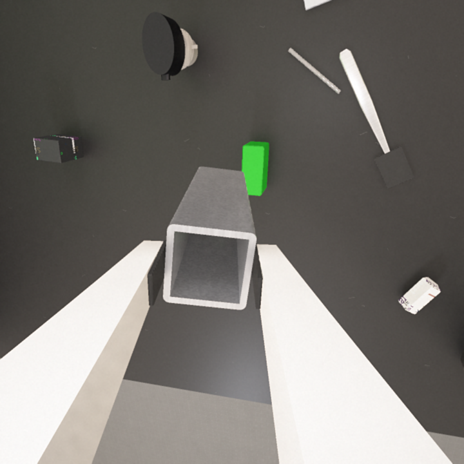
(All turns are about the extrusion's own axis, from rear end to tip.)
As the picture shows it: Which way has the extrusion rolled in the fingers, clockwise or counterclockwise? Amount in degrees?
5 deg clockwise
